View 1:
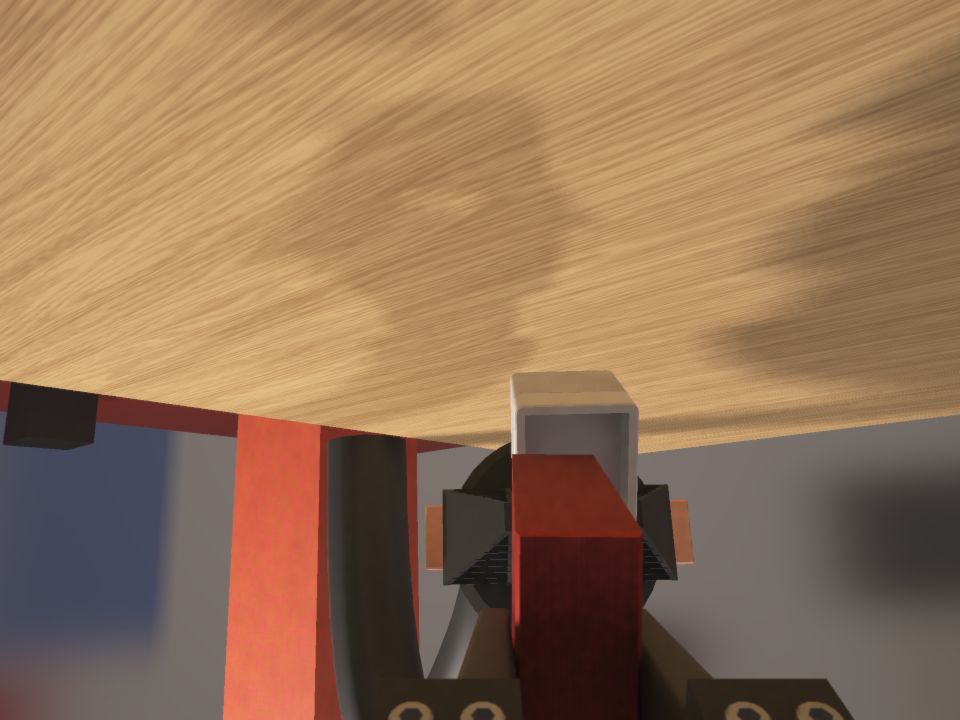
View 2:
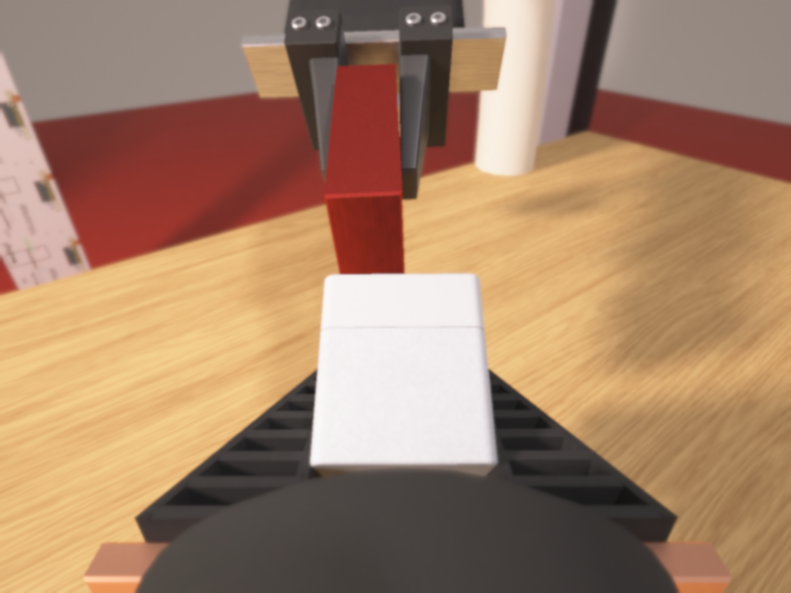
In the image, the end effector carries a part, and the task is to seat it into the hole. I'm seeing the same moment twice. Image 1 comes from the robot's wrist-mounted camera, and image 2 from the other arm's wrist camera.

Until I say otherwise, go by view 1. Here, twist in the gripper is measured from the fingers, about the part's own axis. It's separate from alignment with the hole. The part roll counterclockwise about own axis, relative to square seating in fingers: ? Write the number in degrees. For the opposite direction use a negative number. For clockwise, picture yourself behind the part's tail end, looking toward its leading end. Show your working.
Across its leading end, its midline runs from x=514, y=573 to x=589, y=573
Square in the fingers, that would run from x=514, y=572 to x=589, y=573
So it's rolled about 0°
=> 0
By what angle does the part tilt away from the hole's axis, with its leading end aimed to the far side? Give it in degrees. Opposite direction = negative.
10
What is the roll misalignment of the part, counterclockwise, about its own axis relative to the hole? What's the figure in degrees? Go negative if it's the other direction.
-1
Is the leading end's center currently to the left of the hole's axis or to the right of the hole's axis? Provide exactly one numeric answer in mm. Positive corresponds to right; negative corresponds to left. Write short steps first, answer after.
Leading end at x=552, y=573, hole at x=576, y=531
Gap along the axis ≈ 21.1 mm
Pushed straight in, it lands at x=544, y=532
Its miss has a component of 31.7 px left
Scale that way ≈ 3.8 px/mm
Offset = 31.7 / 3.8 = 8.3 mm
=> -8.3
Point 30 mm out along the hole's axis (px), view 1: x=593, y=592
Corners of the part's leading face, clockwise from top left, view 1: x=515, y=456, x=589, y=456, x=588, y=688, x=514, y=687
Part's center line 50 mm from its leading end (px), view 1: x=570, y=678
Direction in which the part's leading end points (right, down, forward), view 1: [0.04, -0.05, 1.00]
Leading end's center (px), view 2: x=371, y=272
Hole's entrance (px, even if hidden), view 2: x=402, y=341
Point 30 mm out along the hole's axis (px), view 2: x=401, y=246
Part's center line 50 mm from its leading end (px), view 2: x=372, y=163
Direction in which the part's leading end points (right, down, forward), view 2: [0.02, 0.79, -0.61]
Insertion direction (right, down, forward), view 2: [0.00, 0.88, -0.47]
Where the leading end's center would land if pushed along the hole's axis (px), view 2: x=370, y=341
